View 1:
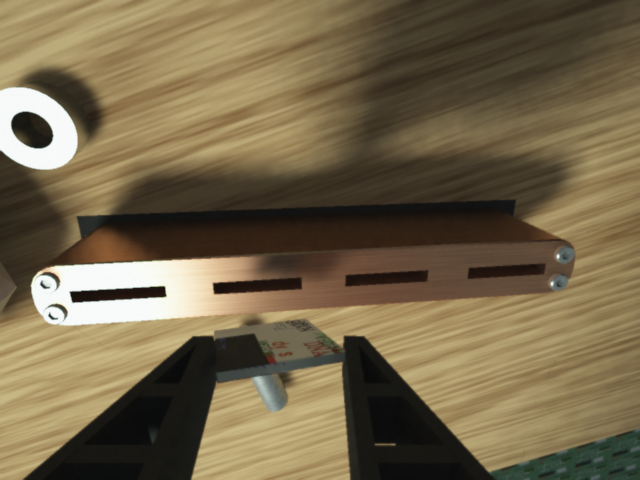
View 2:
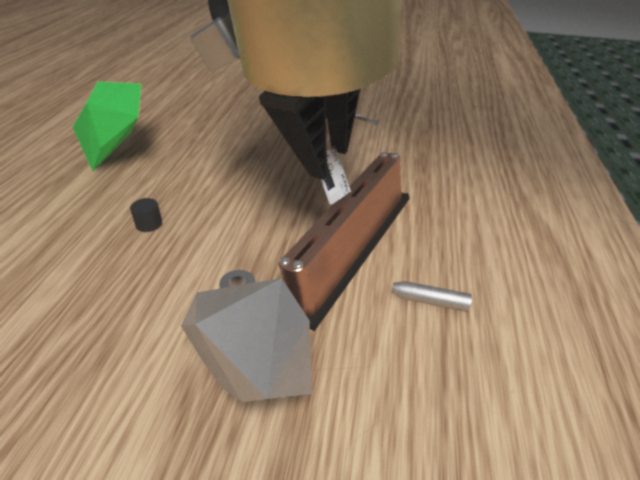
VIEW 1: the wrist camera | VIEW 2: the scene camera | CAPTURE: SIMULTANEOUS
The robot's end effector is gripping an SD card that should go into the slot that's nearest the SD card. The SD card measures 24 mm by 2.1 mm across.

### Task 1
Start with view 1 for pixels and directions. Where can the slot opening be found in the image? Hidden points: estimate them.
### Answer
(258, 286)

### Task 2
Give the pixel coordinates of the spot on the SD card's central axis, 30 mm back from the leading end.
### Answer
(282, 363)

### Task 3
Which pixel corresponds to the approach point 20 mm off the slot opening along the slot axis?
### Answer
(256, 322)

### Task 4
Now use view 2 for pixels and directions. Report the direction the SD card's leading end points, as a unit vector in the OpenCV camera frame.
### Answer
[0.34, 0.90, 0.26]

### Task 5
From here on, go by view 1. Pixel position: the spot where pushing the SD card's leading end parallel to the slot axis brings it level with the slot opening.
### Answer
(261, 301)

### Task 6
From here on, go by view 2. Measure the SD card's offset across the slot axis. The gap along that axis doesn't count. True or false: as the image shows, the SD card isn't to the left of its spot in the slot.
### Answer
True

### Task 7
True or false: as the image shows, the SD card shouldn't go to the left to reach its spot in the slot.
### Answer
False

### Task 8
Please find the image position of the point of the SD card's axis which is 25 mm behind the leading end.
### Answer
(328, 161)

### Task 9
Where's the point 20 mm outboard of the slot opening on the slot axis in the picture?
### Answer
(332, 189)

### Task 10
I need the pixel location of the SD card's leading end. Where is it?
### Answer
(340, 197)

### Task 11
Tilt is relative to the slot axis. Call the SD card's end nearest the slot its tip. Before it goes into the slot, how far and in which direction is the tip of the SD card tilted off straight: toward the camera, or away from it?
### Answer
18° toward the camera

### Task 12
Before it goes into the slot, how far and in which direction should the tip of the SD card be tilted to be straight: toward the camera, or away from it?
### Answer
18° away from the camera

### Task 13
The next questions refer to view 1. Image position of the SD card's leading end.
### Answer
(261, 328)

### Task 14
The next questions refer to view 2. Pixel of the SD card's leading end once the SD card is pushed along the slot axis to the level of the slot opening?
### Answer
(343, 216)

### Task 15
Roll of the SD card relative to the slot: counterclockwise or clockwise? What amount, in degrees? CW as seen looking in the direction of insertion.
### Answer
0°

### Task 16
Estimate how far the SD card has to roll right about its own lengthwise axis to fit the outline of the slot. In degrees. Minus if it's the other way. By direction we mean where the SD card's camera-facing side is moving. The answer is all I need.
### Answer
0

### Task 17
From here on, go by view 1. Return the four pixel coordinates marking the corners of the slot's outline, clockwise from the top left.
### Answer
(212, 282), (301, 277), (302, 289), (213, 294)

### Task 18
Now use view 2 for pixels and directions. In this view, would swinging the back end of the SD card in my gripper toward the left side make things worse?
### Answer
Yes

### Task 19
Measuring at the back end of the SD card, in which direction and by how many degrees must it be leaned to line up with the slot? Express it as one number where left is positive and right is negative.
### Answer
-11°

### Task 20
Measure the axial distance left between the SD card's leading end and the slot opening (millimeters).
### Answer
14.1 mm

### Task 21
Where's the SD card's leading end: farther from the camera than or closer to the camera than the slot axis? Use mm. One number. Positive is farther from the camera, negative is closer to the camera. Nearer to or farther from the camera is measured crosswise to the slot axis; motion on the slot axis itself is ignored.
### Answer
-2.1

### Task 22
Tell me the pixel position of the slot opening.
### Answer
(335, 215)
